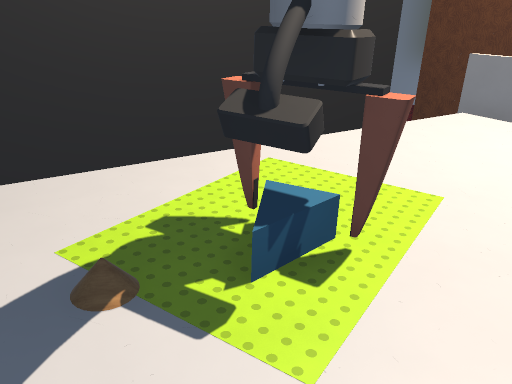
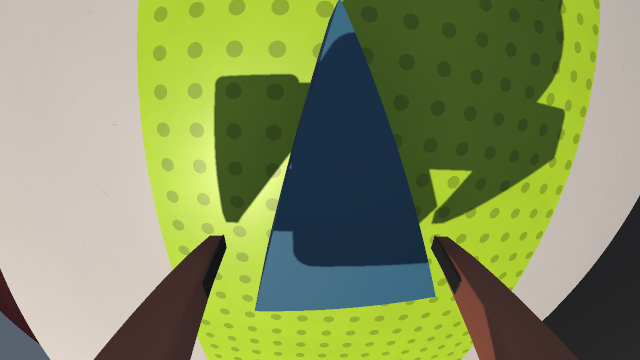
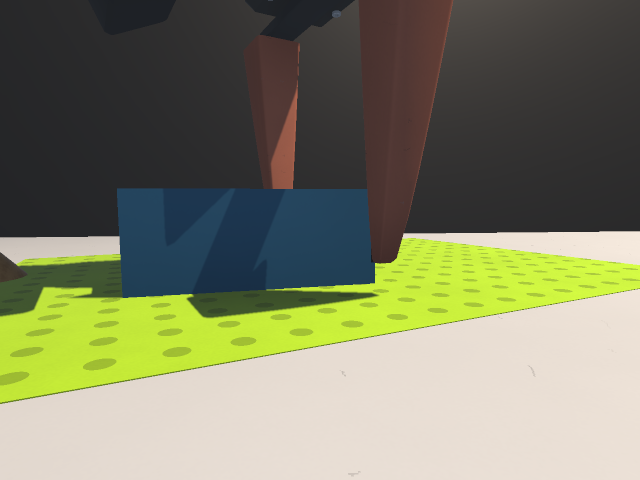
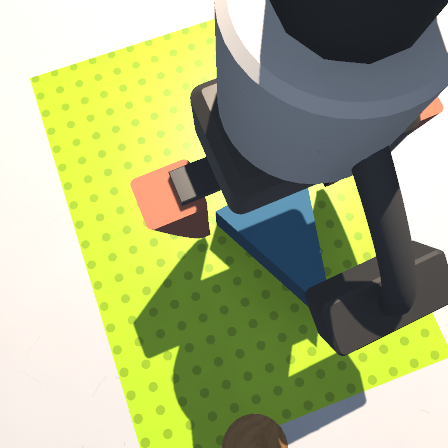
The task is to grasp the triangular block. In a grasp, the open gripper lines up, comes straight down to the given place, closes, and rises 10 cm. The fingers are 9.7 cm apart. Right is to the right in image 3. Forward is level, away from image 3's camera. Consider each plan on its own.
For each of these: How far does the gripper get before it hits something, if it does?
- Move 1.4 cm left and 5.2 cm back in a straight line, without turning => About 2.2 cm
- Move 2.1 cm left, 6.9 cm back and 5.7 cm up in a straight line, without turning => About 3.0 cm
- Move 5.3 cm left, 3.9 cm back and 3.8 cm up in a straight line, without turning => All the way
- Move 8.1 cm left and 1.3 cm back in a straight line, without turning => All the way
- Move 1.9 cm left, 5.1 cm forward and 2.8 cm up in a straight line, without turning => About 2.2 cm
